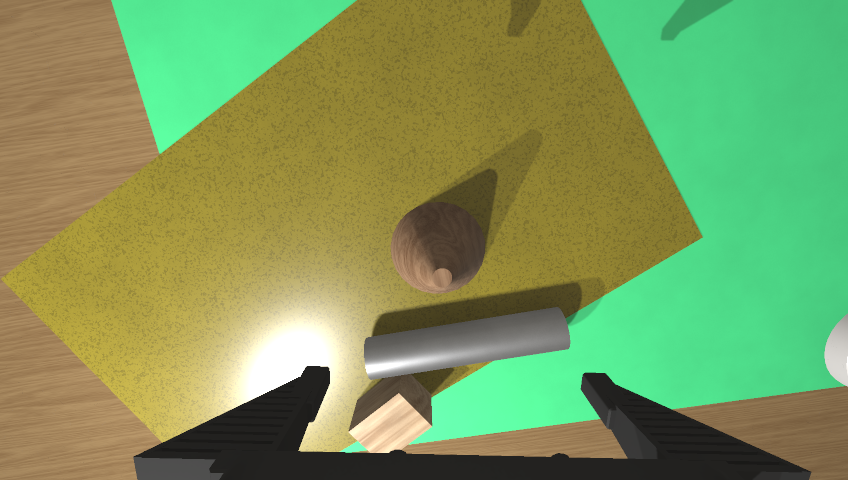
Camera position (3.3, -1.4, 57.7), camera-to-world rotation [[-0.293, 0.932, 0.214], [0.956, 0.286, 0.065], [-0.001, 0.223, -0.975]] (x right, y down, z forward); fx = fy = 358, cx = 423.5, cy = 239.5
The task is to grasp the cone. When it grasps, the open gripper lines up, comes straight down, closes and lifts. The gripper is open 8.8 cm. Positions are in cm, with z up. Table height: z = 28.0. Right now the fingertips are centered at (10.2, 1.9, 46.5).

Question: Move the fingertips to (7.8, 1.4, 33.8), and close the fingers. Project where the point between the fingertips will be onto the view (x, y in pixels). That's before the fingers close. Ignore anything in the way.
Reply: (443, 234)

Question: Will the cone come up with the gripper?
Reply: No.
